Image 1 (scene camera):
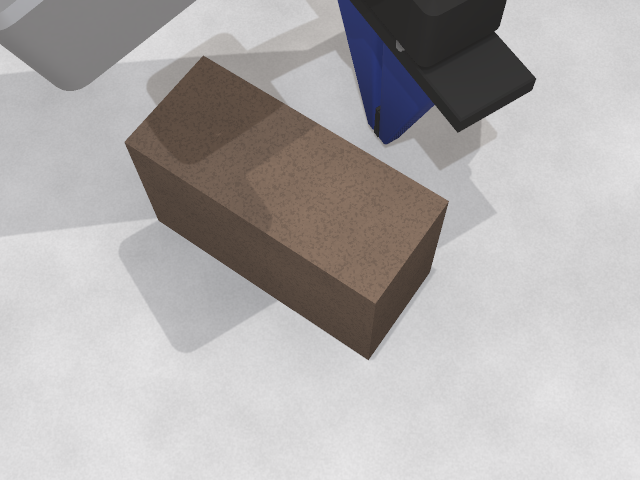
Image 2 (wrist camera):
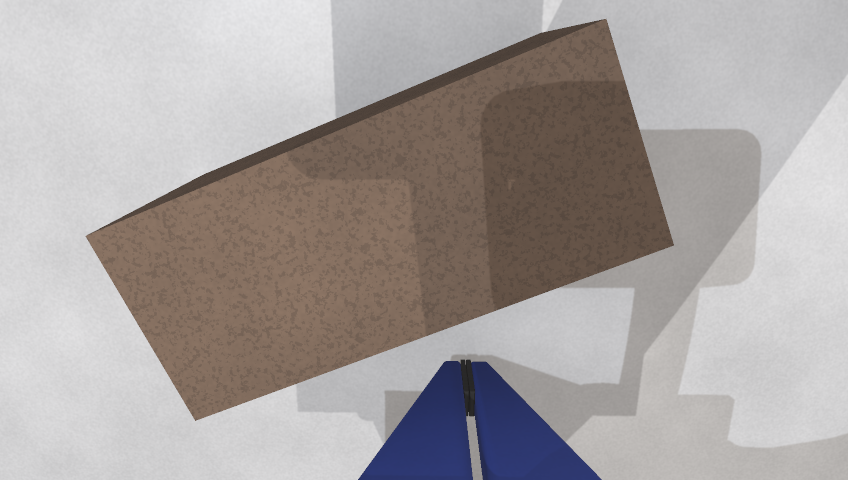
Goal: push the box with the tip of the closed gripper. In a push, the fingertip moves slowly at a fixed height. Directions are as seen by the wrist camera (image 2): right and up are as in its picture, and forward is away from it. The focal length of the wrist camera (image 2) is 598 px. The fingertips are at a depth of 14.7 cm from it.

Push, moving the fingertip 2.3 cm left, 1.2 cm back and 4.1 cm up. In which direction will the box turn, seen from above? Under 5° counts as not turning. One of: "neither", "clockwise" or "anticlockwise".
clockwise

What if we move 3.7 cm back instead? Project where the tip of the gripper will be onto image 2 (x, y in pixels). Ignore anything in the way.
(478, 414)
